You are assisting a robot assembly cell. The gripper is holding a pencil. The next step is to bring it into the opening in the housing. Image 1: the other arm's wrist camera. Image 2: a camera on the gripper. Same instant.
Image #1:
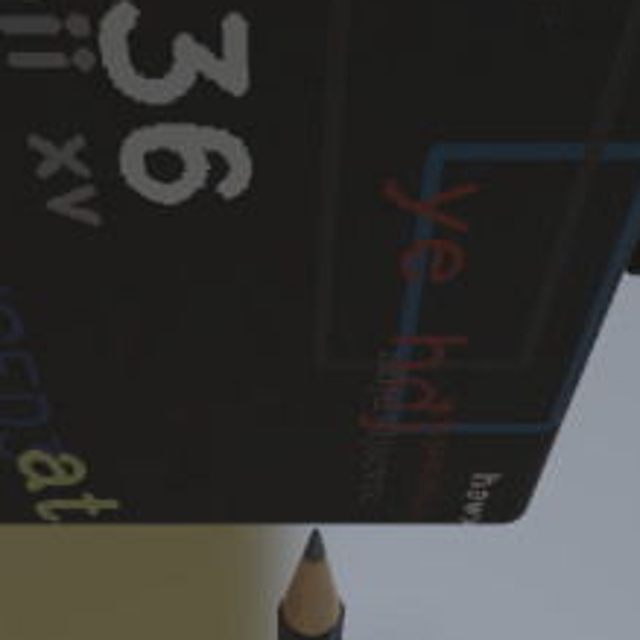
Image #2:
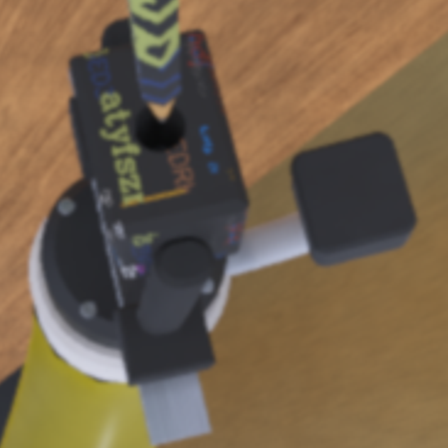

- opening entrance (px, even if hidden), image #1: x=209, y=344
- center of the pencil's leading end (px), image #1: x=315, y=532
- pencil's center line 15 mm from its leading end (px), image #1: x=311, y=609
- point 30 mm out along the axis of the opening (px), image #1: x=230, y=566
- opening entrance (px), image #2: x=159, y=127
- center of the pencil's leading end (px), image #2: x=162, y=119
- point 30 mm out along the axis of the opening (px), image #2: x=153, y=65
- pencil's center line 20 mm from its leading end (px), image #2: x=158, y=73
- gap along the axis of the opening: 24.5 mm
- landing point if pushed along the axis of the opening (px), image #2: x=166, y=163
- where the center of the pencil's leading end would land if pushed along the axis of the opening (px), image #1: x=327, y=338
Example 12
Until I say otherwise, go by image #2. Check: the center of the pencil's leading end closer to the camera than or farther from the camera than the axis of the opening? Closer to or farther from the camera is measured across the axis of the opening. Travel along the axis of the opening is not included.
closer
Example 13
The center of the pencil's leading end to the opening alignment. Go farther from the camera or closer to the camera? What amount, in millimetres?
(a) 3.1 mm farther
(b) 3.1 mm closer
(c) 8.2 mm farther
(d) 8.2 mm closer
c
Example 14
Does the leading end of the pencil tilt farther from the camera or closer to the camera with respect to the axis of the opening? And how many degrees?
0°
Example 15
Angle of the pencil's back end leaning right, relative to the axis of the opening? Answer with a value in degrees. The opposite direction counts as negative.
0
